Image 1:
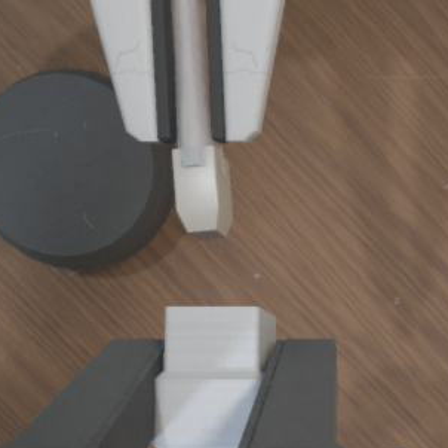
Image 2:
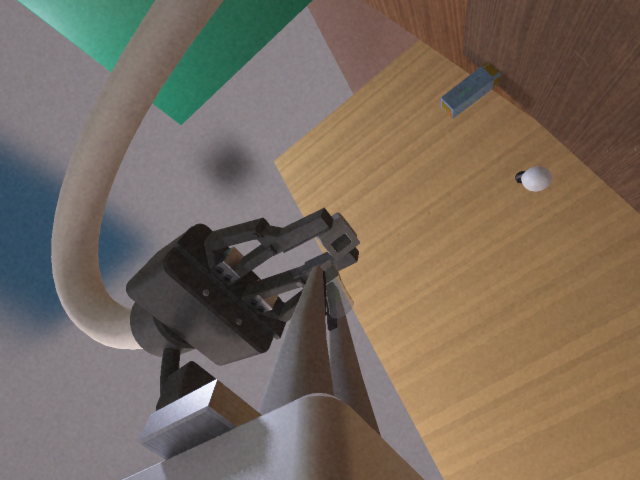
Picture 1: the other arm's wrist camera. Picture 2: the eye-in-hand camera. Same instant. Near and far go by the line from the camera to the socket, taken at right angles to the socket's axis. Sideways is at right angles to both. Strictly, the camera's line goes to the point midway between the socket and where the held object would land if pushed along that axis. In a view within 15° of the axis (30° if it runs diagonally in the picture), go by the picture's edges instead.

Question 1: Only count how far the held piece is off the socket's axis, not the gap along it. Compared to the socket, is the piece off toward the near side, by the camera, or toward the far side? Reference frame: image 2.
Toward the far side, 3 mm.
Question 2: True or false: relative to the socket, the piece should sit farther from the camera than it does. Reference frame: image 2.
False
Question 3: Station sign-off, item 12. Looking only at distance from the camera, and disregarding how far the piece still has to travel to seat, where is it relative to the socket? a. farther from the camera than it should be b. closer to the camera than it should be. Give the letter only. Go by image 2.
a
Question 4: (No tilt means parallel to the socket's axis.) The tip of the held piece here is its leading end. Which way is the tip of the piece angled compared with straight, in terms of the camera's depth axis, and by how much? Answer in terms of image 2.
Away from the camera, 5°
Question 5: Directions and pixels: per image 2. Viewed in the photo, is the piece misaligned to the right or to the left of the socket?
Left
